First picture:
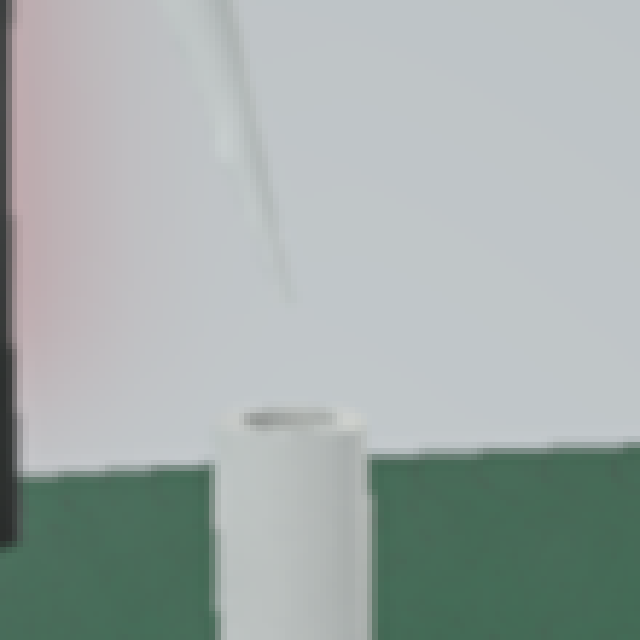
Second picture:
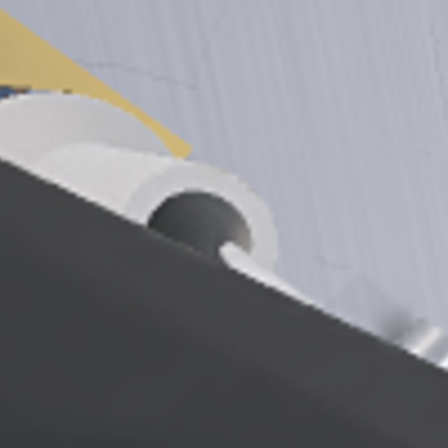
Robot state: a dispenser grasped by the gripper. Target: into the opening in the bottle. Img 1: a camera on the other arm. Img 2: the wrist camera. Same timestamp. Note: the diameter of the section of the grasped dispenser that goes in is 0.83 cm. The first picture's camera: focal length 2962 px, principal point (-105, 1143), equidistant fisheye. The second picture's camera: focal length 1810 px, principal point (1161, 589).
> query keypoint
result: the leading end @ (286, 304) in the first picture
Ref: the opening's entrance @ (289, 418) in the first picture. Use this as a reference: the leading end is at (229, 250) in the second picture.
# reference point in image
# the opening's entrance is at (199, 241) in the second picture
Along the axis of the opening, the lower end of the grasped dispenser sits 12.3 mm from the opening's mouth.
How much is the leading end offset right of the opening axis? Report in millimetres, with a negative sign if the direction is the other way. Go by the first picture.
0.1
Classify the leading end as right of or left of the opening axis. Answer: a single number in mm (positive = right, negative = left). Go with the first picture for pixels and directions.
0.1
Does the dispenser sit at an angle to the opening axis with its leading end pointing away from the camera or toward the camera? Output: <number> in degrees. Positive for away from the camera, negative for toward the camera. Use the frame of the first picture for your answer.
-2.1
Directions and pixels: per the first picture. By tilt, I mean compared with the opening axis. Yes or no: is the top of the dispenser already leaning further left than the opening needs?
yes
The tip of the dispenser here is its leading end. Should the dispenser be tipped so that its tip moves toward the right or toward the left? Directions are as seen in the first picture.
Its tip should move toward the left.
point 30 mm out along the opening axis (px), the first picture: (279, 139)
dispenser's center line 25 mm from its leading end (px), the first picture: (220, 78)
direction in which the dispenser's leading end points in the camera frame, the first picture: [0.29, 0.90, 0.33]
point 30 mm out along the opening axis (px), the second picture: (301, 268)
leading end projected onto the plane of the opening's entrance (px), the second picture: (190, 240)
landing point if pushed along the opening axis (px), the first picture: (290, 417)
